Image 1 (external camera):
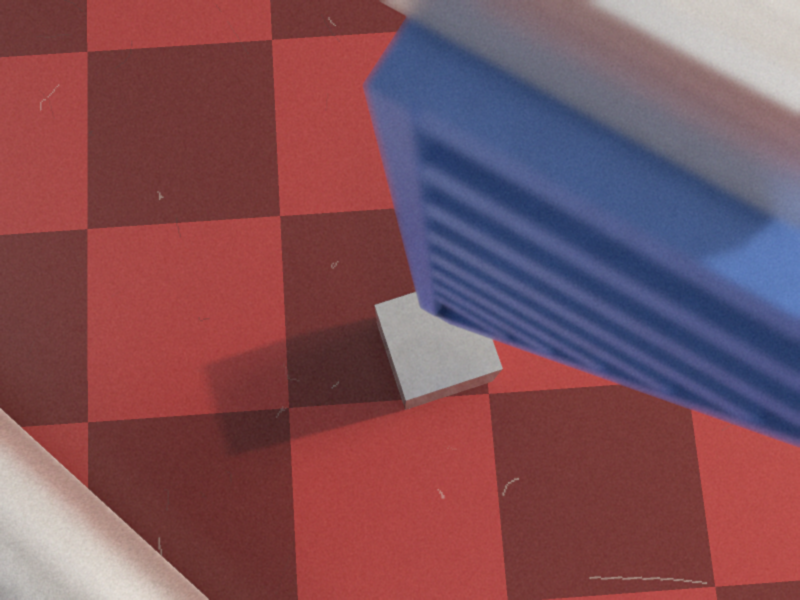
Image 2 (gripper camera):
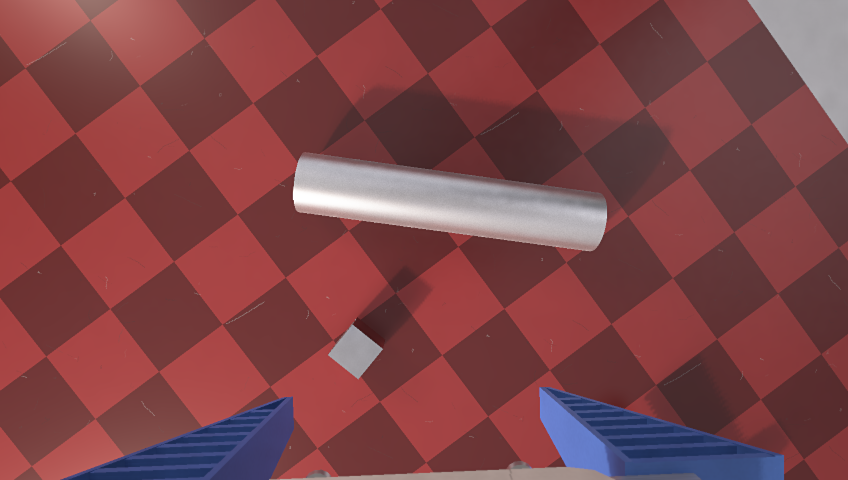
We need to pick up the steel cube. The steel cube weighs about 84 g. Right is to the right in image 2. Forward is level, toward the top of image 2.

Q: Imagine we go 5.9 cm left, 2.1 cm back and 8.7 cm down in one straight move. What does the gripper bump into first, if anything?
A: Nothing
